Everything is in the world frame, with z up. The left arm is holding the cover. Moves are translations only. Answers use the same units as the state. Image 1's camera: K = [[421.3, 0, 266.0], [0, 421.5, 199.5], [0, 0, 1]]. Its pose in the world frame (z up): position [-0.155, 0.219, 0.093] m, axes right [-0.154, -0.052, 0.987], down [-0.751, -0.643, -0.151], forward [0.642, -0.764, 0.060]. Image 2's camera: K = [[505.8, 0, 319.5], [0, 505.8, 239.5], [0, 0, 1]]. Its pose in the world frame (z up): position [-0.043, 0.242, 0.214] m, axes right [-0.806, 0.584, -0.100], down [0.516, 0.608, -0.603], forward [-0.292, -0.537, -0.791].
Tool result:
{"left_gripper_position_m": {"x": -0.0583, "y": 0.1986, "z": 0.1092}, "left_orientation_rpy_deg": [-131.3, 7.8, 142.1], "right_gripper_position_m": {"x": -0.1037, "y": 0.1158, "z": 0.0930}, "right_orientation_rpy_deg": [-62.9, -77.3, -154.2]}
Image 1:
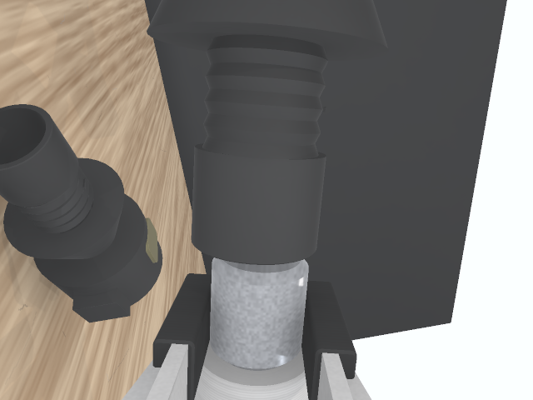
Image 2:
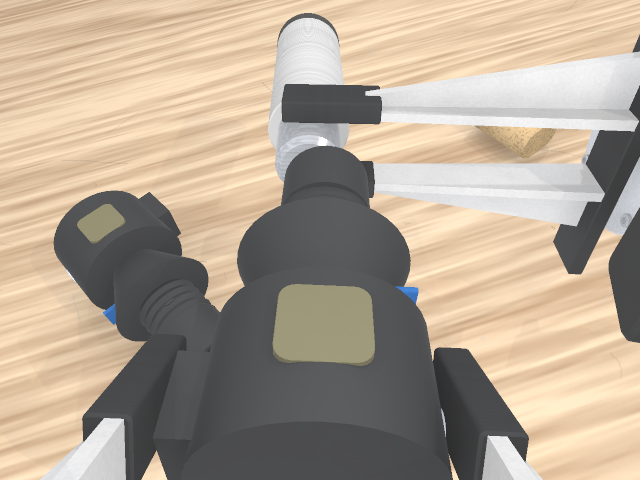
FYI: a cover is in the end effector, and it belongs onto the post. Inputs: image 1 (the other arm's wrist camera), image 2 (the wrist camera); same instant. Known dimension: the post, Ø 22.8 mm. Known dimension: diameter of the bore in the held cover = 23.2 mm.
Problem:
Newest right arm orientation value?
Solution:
[-62.9, -77.3, -154.2]

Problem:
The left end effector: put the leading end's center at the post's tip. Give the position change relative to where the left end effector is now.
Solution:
{"x": 0.0013, "y": -0.0077, "z": 0.0012}
